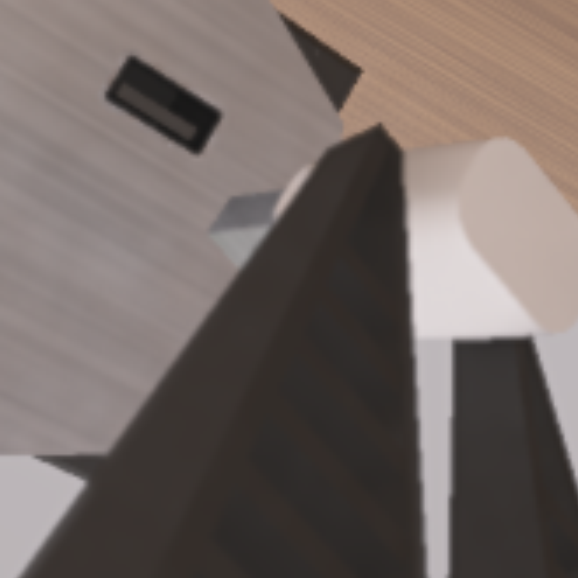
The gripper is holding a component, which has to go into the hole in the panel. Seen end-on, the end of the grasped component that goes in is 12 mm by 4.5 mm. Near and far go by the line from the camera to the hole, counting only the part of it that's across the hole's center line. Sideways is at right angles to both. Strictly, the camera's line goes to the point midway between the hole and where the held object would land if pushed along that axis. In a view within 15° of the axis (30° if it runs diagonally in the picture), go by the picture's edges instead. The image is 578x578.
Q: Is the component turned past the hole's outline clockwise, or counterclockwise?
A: clockwise
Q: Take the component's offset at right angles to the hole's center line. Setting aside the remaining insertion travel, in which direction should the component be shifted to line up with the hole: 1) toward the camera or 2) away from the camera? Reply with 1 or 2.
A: 1
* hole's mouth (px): x=164, y=105
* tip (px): x=257, y=257
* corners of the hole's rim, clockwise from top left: x=130, y=52, x=225, y=113, x=198, y=157, x=101, y=97
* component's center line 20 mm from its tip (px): x=400, y=245
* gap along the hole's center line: 13.4 mm
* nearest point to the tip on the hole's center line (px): x=221, y=133
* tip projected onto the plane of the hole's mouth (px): x=199, y=220
